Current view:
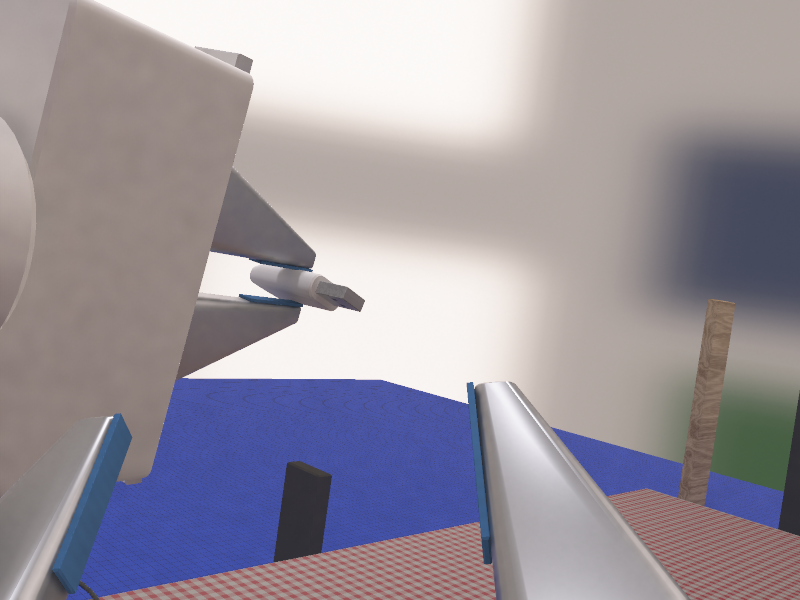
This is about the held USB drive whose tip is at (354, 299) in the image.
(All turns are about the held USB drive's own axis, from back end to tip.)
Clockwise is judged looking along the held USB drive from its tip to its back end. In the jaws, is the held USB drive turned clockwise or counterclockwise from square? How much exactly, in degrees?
Clockwise, 18 degrees
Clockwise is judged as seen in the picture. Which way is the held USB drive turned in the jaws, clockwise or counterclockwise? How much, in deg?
Clockwise, 18 degrees
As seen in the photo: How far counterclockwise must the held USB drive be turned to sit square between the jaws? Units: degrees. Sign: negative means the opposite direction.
18
